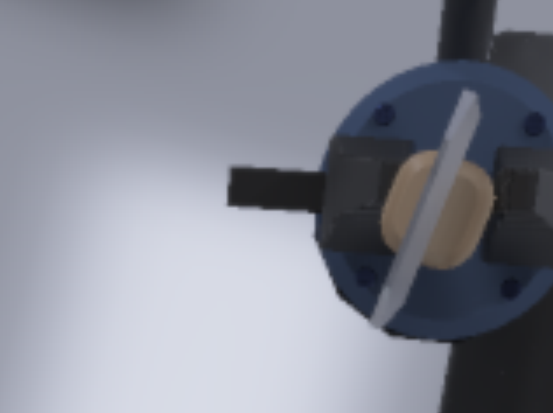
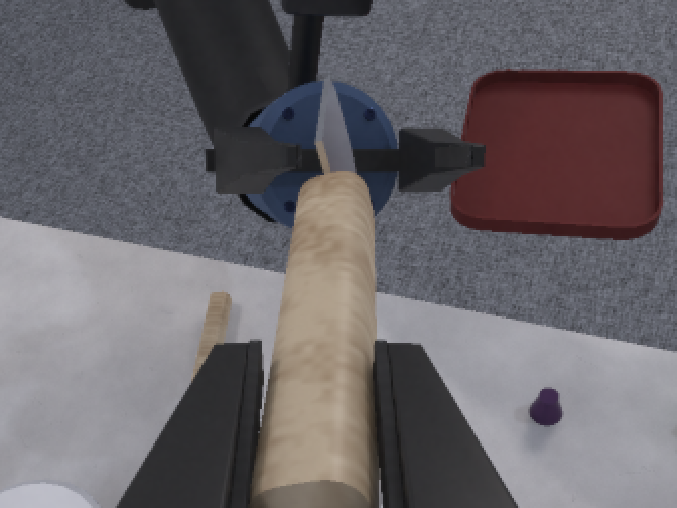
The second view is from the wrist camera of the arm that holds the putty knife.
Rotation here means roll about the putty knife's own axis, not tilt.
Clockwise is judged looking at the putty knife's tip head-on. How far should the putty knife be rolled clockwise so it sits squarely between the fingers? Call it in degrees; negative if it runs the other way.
-15.8
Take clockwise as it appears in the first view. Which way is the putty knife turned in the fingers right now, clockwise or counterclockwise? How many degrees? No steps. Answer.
15.8° clockwise
